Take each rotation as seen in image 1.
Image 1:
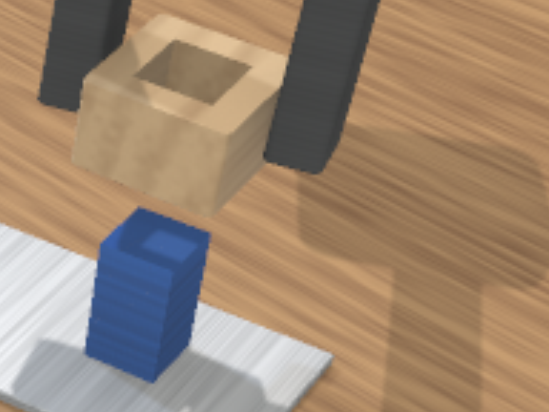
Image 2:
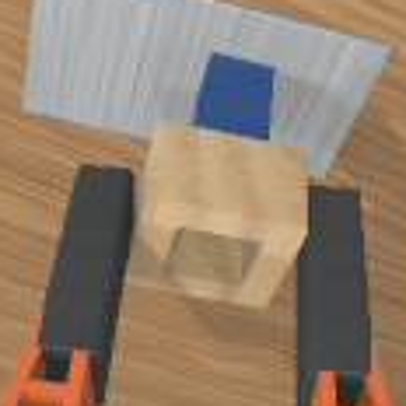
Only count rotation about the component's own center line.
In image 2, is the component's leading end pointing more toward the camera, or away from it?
Away
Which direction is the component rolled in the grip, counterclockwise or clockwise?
Clockwise
